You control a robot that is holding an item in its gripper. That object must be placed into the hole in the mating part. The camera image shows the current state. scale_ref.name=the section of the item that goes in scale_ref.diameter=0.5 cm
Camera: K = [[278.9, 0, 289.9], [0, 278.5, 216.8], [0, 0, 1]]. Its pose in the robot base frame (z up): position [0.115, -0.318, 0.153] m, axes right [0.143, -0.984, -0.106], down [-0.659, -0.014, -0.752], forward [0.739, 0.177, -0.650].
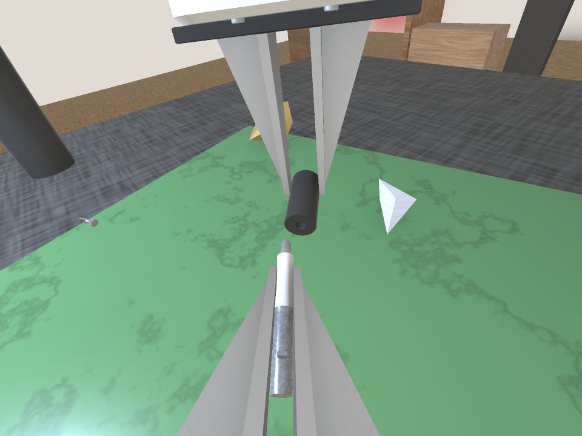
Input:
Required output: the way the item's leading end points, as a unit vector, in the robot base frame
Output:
[0.99, 0.11, 0.13]
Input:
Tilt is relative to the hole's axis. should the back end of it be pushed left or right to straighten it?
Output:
left
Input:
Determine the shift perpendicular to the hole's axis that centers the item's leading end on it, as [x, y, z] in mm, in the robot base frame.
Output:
[0.1, -5.9, -0.9]
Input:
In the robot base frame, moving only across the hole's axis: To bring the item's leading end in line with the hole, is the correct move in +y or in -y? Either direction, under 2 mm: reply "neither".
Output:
-y
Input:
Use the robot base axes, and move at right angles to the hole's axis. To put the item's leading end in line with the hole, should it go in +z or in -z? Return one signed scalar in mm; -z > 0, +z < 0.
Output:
0.9
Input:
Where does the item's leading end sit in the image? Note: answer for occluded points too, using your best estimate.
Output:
x=286, y=240
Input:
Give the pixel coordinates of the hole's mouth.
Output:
x=300, y=225
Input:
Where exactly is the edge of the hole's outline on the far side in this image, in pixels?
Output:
x=299, y=228
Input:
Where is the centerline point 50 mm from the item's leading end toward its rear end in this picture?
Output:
x=282, y=346
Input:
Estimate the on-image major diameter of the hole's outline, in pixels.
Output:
10 px
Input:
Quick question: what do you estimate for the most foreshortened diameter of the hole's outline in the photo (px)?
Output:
6 px
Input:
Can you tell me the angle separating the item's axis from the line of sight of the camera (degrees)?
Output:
53°
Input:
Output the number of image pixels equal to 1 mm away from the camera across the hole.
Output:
1.2
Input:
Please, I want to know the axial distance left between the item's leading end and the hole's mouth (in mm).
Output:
10.9 mm
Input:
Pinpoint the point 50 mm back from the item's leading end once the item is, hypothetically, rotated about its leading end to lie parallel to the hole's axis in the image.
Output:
x=267, y=345
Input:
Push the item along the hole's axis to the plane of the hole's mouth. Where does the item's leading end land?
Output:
x=288, y=224
